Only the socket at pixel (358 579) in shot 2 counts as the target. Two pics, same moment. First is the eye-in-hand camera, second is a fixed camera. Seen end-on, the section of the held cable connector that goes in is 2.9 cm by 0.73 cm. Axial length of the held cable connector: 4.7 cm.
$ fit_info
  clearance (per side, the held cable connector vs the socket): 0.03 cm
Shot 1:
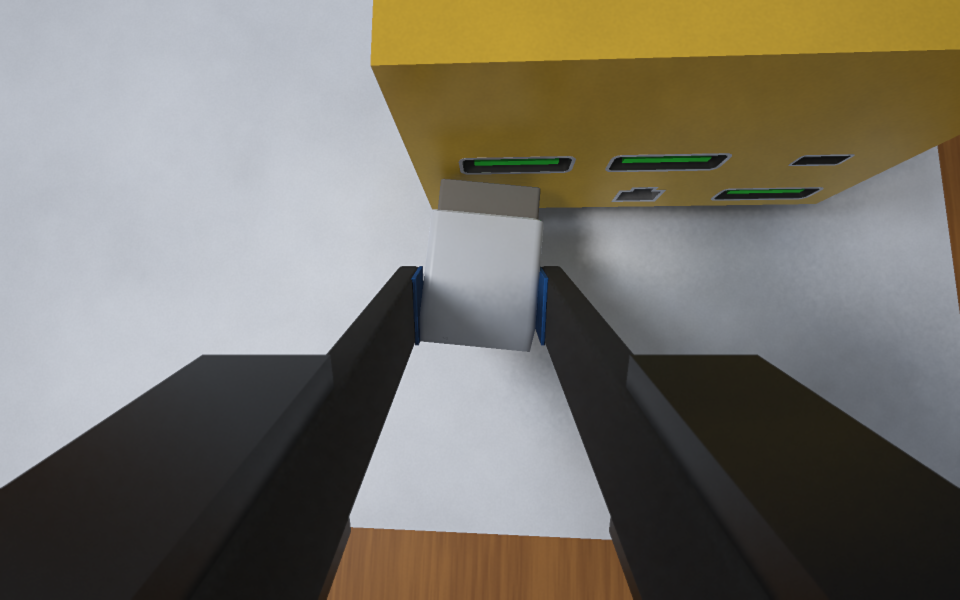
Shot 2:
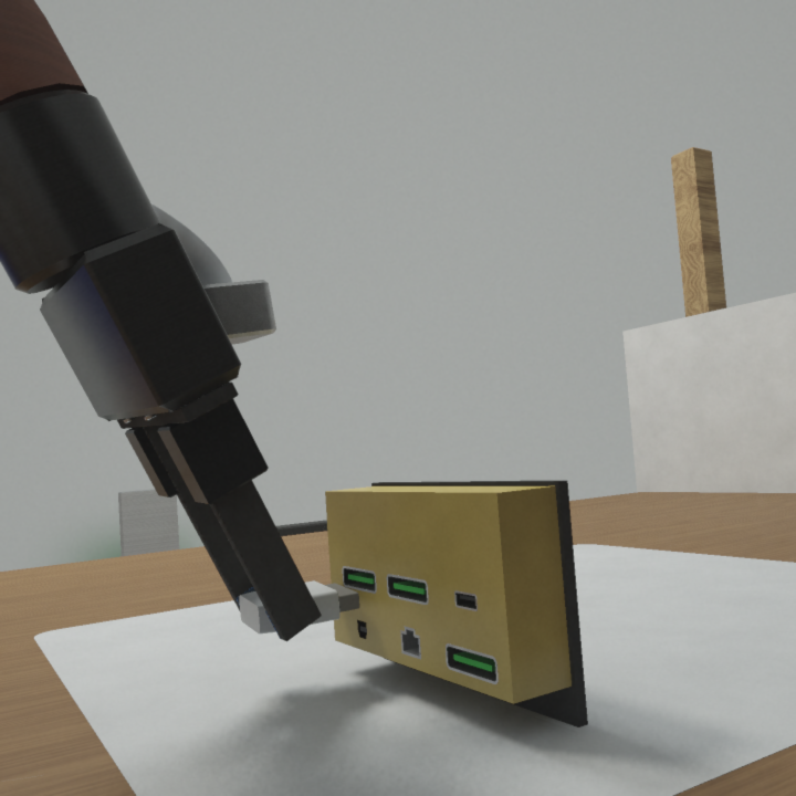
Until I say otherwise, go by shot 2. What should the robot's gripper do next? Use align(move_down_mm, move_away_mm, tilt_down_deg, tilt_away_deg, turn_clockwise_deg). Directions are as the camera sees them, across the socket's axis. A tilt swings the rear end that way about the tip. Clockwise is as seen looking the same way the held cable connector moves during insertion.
align(-6.2, -8.6, -1, -6, -2)

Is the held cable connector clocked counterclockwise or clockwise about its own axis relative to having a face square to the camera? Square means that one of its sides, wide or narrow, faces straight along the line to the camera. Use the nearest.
Clockwise
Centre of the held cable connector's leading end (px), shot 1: (490, 187)
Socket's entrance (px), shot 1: (516, 165)
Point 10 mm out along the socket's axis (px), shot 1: (516, 200)
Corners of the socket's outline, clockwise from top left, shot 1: (461, 159), (573, 157), (567, 171), (464, 173)
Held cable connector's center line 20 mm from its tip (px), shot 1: (484, 253)
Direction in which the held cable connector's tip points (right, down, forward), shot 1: [0.10, -0.99, 0.11]
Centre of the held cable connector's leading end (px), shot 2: (346, 595)
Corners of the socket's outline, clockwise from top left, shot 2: (343, 567), (374, 573), (375, 591), (344, 584)
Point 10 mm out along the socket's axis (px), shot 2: (339, 582)
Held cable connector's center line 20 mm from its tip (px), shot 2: (306, 603)
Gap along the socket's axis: 2.9 mm
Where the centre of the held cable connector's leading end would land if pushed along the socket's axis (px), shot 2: (352, 594)
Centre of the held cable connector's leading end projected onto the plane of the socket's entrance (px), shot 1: (490, 178)
